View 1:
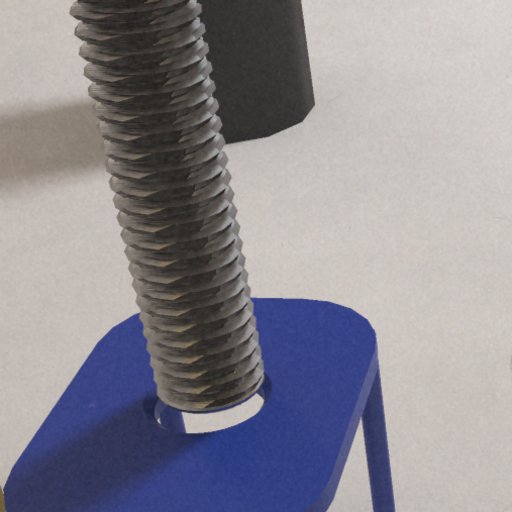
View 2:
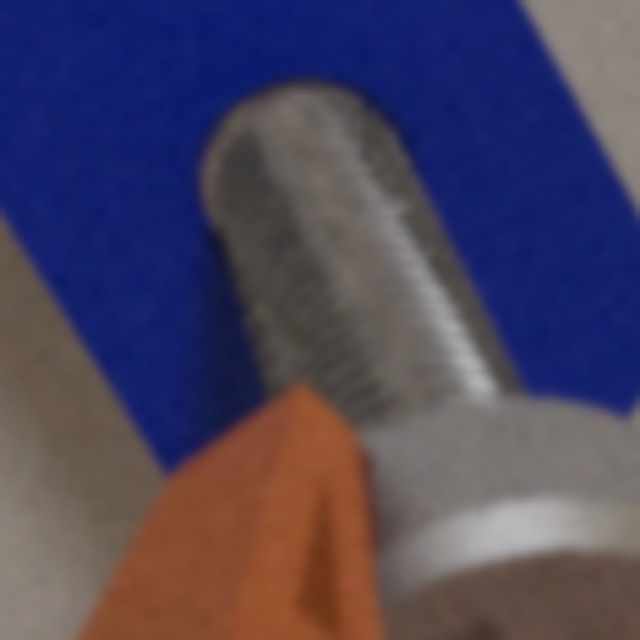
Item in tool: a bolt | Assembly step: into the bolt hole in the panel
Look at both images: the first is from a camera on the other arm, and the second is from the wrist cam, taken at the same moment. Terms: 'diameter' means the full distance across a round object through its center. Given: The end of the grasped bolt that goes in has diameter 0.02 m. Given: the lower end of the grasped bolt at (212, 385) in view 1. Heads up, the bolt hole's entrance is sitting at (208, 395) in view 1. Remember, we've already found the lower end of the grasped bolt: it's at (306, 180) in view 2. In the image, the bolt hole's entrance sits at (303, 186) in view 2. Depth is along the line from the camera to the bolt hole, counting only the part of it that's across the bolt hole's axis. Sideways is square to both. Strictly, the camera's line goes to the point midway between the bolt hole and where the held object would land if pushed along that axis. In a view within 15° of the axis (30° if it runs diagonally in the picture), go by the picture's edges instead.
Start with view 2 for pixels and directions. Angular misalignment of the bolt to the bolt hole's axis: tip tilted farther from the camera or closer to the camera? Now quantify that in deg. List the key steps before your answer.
If it were straight, the bolt would be seen about 24° from end-on
It's seen about 24° from end-on
Its tail end leans 24 - 24 = 0°
So: 0°
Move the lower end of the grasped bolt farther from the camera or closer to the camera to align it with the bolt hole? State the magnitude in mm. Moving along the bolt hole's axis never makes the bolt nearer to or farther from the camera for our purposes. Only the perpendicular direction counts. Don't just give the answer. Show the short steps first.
View 2: tip at (306, 180), bolt hole at (303, 186)
View 1: tip at (212, 385), bolt hole at (208, 395)
Let g be the gap along the axis, d the offset away from view 2's camera, and s the offset to the right in view 2
s ≈ 0.5 mm
In view 2 it looks -0.5 mm out along the axis: 0.4 g + 0.92 d = -0.5
In view 1 it looks 1.6 mm out along the axis: 0.84 g - 0.46 d - 0.29 s = 1.6
Solving: g = 1.4 mm, d = -1.2 mm
So: 1.2 mm farther
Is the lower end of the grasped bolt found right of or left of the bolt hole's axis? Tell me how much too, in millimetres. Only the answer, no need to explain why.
0.5 mm right
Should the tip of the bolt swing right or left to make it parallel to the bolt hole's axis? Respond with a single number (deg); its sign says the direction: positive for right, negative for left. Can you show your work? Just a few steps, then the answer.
Tip at (306, 180)
50 mm back along its center line: (400, 415)
If it were straight, that would be at (399, 414)
The difference has a component of 0.5 px right
At about 12.39 px/mm, that's 0.5 / 12.39 = 0.0 mm
Its tail end leans asin(0.0 / 50) = 0° that way
So: 0
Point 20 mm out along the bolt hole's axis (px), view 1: (189, 302)
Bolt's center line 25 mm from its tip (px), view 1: (188, 267)
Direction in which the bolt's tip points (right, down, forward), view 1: [0.03, 0.83, 0.56]
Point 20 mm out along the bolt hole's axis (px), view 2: (335, 268)
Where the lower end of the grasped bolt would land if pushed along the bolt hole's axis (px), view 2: (304, 174)
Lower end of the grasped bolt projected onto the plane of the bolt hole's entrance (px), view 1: (213, 392)
